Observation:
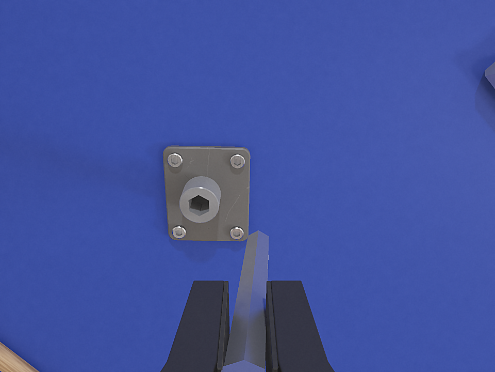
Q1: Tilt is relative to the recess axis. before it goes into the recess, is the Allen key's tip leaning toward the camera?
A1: no

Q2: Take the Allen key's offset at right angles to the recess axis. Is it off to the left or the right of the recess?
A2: right

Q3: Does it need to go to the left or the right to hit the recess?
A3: left

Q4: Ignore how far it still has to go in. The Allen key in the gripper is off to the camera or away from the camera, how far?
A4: Away from the camera, 6 mm.

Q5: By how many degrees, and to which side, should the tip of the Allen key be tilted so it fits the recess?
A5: 5° to the left

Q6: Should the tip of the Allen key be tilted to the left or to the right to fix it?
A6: The tip should be tilted to the left.

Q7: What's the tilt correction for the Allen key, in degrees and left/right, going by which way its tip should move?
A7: 5° left
